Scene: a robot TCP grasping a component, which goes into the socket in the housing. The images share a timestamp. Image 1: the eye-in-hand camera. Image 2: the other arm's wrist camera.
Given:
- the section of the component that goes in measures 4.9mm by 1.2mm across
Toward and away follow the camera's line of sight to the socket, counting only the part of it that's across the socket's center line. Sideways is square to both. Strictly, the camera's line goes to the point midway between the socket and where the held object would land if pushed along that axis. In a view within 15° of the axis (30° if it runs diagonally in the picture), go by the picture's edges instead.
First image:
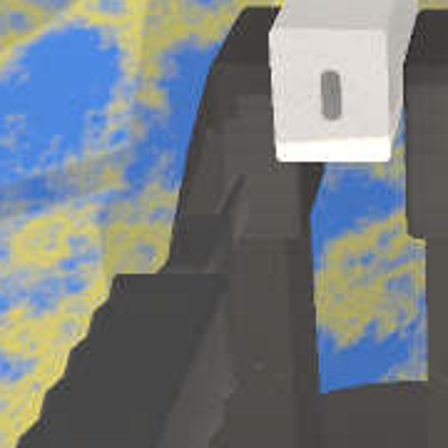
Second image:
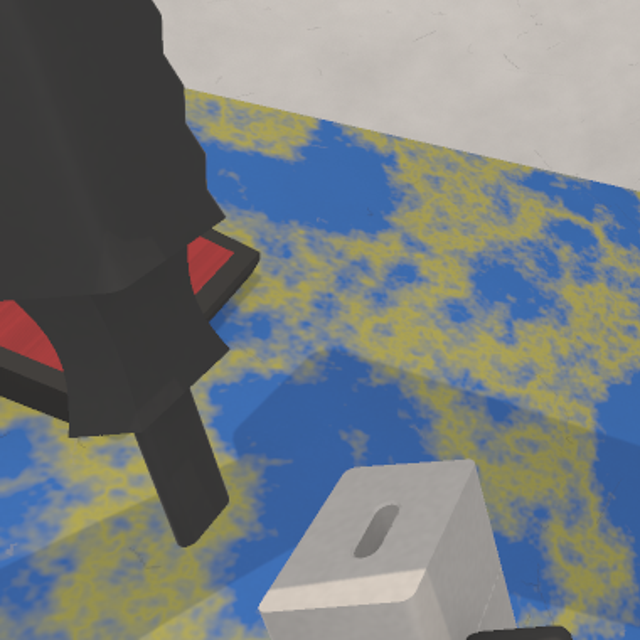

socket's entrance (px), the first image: (330, 96)
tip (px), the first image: (240, 196)
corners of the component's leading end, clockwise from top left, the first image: (233, 174), (245, 174), (248, 218), (236, 218)
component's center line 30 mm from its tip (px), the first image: (139, 406)
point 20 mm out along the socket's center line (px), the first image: (290, 212)
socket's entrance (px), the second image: (376, 528)
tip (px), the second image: (205, 522)
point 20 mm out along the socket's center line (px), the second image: (308, 318)
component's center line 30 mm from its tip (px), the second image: (53, 118)
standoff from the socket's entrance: 7.8 mm
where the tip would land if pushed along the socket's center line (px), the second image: (238, 602)
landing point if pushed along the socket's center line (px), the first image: (259, 152)
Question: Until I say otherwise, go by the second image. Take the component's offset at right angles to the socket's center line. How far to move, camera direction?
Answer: 0.9 mm away from the camera.
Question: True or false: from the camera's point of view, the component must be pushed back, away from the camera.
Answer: True
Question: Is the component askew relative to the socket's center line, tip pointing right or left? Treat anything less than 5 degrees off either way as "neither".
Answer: neither
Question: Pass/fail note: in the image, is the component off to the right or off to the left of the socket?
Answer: Off to the left
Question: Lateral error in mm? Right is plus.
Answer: -9.7 mm
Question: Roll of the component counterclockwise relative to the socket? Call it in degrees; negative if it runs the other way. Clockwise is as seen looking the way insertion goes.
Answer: 0
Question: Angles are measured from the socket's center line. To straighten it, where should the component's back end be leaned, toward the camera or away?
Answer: It should be leaned toward the camera.
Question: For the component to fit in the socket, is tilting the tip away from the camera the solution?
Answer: Yes
